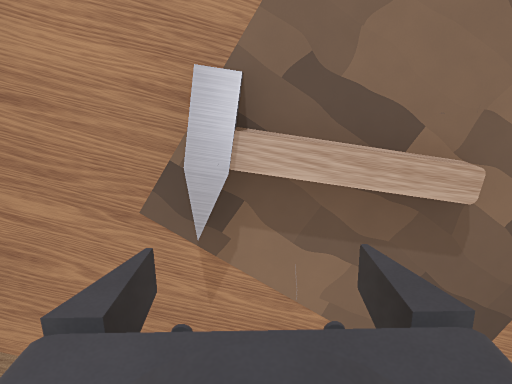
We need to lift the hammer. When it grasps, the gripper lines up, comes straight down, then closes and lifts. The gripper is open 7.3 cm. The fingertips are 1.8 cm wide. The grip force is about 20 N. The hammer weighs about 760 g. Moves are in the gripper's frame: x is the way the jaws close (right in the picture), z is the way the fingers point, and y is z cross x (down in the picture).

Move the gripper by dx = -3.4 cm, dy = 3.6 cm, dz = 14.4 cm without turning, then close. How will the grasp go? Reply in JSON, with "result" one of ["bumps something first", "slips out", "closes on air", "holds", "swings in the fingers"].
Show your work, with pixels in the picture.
Open fingertips: [162, 223] and [260, 221]
Their height above the table: 1.6 cm
Way in: clear.
The fingers overlap it by 1.4 cm from their tips.
Width at the pads: 1.0 cm
Once gripped, the pads press on it about 15° from head-on.
Weight: about 760 g
Center of mass: [225, 141], 6.3 cm horizontally from the middle of where it's gripped
That's more twist than the pads can resist.
Answer: {"result": "swings in the fingers"}
